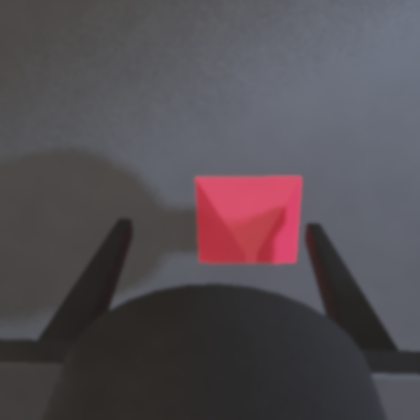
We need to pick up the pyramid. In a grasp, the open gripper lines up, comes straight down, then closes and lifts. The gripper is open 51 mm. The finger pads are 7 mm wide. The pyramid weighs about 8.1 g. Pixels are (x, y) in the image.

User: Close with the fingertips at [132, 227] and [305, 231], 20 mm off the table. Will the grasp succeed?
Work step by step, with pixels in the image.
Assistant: Way in: clear.
Between the pads: nothing. They close 5 mm to the side of it.
Answer: No
